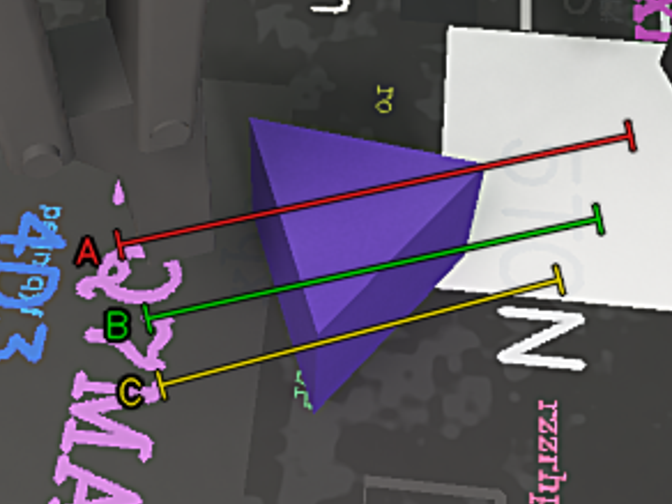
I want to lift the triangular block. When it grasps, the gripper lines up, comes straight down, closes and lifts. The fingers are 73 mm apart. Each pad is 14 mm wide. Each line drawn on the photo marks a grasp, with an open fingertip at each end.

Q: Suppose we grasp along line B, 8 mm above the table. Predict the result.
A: It's held firmly, and lifts cleanly.
